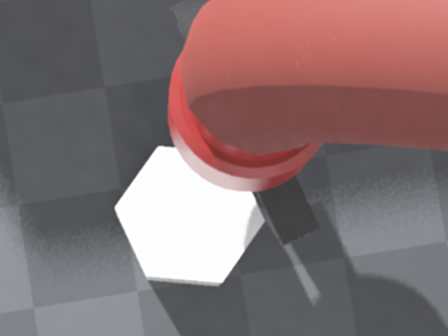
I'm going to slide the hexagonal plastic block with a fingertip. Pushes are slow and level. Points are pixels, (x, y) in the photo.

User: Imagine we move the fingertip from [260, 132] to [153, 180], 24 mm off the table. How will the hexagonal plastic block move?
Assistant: It slides, and turns counterclockwise by about 35° (seen from above).
